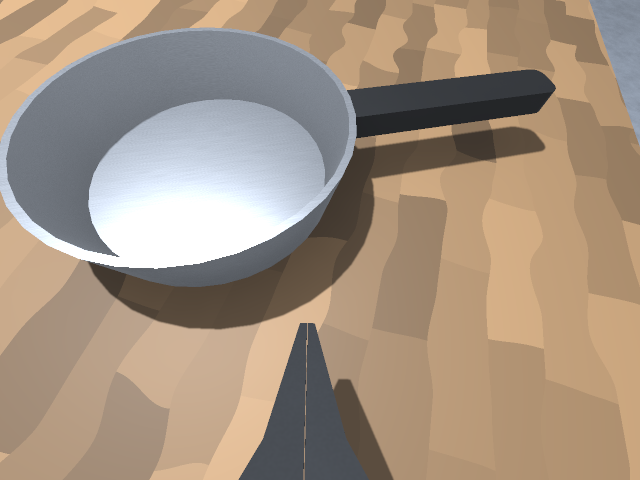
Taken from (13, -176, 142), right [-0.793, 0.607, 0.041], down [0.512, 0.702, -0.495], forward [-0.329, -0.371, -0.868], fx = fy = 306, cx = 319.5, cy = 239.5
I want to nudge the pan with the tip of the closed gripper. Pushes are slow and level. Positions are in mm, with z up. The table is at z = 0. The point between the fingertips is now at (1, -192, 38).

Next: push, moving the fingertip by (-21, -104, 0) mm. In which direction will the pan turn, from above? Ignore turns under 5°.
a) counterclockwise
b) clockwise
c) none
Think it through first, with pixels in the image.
The push goes from (306, 344) to (212, 135).
In the image, it goes mostly up.
The center of mass is at (223, 156). Projected to the push's height, it's at (211, 121).
The push's line passes through the center of mass.
Pushing up, through the center of mass, slides it with almost no turn.
Answer: c
